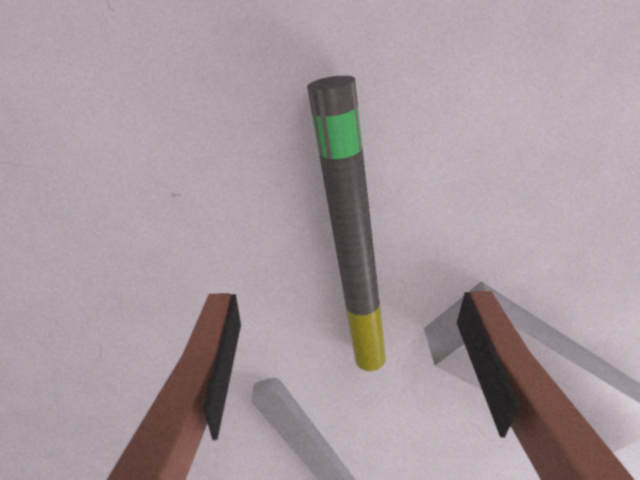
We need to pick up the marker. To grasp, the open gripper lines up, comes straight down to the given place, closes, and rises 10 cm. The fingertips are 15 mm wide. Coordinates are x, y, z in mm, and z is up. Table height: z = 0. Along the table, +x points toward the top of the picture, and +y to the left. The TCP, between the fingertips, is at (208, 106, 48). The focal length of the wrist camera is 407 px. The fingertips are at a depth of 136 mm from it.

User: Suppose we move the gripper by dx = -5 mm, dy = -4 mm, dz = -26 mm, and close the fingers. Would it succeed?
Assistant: No

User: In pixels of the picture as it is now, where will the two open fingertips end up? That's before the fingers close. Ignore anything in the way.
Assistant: (260, 271) and (447, 270)
